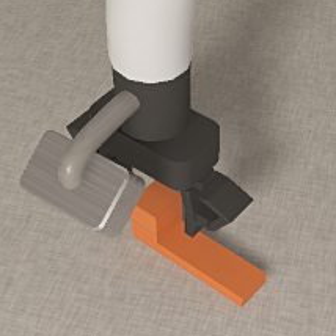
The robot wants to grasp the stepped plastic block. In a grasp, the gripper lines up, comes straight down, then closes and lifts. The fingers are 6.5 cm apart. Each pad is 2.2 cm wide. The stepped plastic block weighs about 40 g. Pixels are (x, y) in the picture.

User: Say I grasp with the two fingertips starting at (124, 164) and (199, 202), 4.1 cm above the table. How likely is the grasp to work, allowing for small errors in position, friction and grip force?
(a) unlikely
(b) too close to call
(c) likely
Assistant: a
